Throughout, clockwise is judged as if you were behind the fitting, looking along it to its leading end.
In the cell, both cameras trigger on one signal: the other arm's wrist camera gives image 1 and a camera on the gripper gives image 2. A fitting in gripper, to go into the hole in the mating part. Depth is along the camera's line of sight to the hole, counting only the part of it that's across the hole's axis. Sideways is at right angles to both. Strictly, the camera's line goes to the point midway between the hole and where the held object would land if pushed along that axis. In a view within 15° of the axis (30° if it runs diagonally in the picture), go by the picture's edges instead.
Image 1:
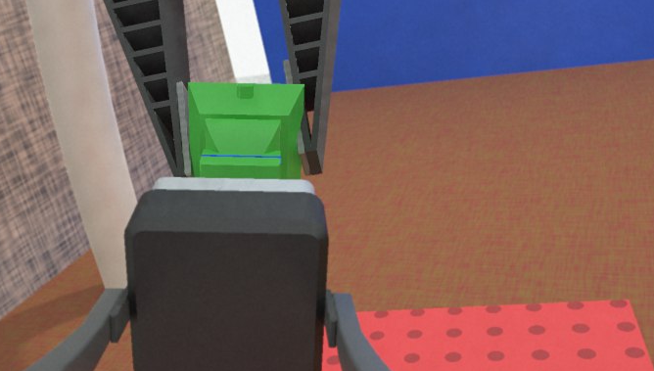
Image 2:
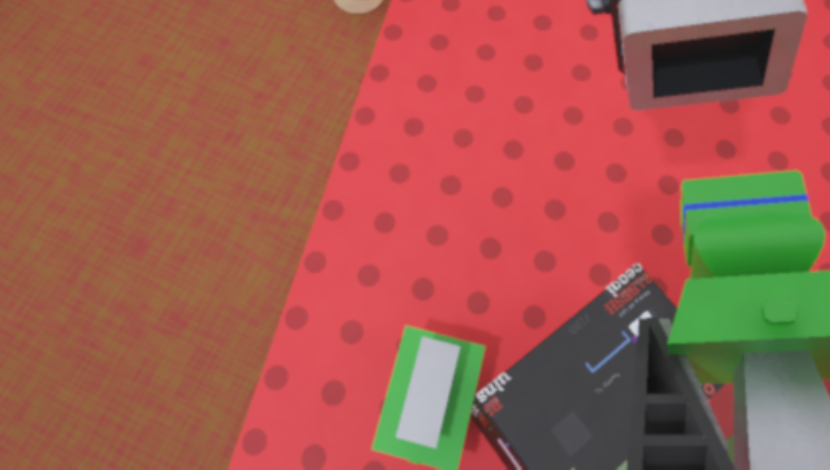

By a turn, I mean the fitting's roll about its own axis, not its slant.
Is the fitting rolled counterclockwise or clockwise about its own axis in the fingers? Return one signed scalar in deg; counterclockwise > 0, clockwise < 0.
13
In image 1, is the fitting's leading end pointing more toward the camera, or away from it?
Toward
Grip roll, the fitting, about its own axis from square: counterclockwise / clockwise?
Counterclockwise
